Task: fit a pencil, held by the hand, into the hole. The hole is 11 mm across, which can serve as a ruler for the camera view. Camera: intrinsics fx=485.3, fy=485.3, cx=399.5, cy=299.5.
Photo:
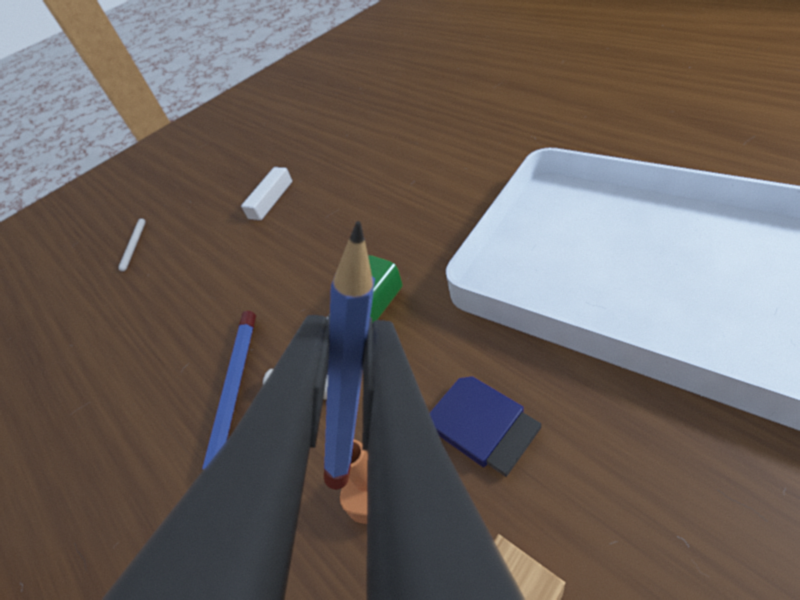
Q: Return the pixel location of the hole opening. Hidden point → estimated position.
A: [349, 452]
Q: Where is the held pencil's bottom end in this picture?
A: [336, 477]
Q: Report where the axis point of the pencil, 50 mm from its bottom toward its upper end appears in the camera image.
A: [341, 420]
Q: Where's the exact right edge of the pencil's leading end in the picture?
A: [346, 478]
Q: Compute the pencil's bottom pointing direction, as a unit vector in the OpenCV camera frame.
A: [-0.13, 0.65, 0.74]
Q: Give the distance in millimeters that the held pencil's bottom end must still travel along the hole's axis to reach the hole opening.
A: 17.1 mm
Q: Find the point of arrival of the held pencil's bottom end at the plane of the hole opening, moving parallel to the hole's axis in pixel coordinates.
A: [348, 492]
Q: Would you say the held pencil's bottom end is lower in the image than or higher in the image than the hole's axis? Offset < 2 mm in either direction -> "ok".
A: lower
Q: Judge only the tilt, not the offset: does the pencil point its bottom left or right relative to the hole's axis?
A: left
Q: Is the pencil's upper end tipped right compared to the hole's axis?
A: yes
